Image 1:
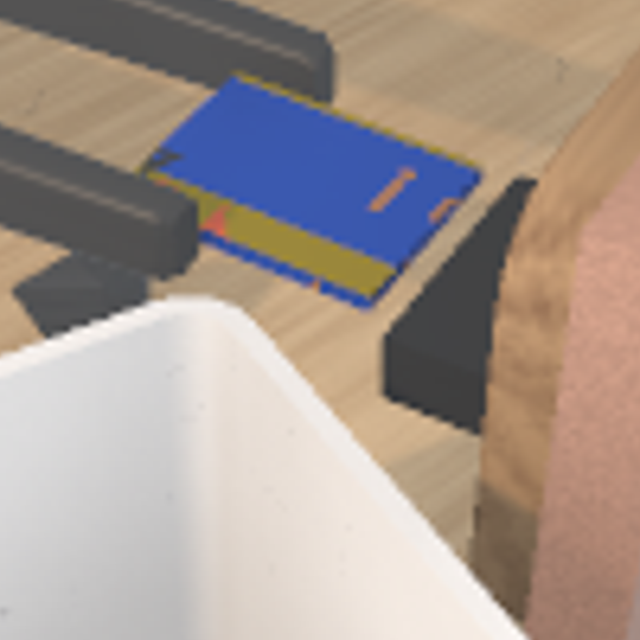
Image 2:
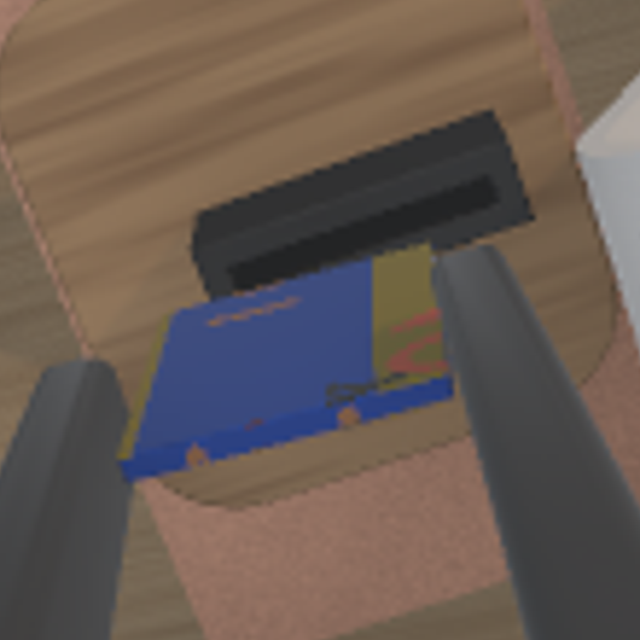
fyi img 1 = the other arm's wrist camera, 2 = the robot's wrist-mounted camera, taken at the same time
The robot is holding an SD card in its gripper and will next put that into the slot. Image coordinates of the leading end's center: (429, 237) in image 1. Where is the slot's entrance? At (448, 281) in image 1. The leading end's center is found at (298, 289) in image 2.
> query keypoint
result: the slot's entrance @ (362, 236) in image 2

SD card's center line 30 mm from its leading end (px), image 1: (190, 142)
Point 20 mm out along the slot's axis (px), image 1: (278, 217)
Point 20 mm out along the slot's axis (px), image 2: (372, 304)
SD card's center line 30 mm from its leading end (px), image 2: (285, 419)
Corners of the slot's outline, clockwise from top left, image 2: (226, 268), (490, 175), (499, 204), (237, 296)
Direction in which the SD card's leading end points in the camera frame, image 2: [0.04, -0.33, 0.94]
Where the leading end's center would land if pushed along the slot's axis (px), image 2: (298, 271)
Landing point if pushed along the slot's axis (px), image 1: (476, 254)
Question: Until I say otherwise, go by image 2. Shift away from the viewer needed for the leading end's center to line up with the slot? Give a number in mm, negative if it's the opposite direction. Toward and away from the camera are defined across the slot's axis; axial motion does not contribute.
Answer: -2.7
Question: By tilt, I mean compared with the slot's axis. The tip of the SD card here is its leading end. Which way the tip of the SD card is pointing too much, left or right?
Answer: It points too much to the right.
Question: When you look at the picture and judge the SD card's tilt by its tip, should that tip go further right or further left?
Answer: The tip should go further left.
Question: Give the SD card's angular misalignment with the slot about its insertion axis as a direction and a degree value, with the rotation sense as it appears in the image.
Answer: clockwise 4 deg
